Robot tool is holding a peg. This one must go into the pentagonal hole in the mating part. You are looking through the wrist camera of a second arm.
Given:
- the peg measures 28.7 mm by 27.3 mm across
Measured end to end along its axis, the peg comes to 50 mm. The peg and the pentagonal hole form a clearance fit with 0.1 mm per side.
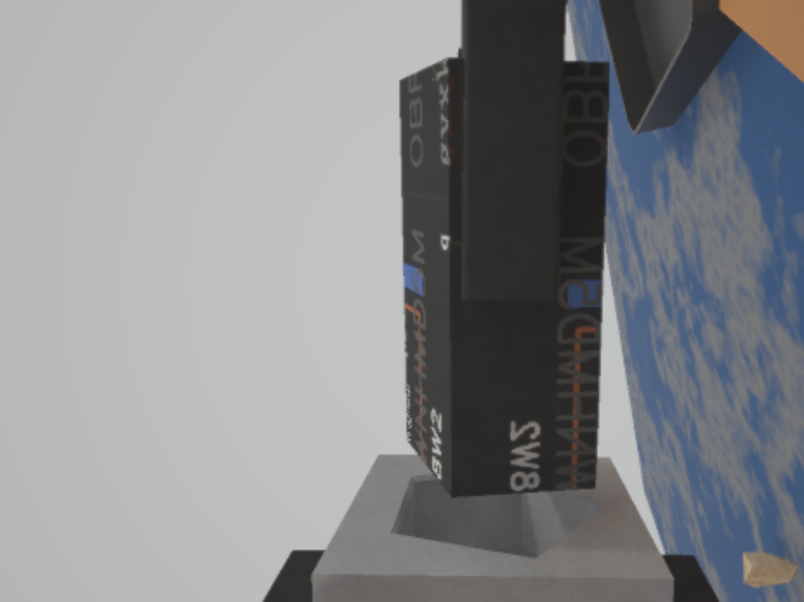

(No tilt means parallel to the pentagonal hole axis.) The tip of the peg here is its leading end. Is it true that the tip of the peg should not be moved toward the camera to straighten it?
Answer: No

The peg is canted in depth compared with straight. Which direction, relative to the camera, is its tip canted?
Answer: Away from the camera

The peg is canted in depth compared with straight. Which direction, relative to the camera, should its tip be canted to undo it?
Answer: Toward the camera

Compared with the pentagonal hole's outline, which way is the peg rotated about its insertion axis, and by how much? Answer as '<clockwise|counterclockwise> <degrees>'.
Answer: counterclockwise 26

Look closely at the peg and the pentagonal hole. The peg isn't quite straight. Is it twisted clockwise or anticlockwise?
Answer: anticlockwise

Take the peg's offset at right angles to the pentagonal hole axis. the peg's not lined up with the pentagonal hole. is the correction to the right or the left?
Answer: to the left

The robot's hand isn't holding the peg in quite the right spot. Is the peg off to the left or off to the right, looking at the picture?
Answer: It's off to the right.

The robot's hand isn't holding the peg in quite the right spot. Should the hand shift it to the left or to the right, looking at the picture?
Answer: It should shift it to the left.
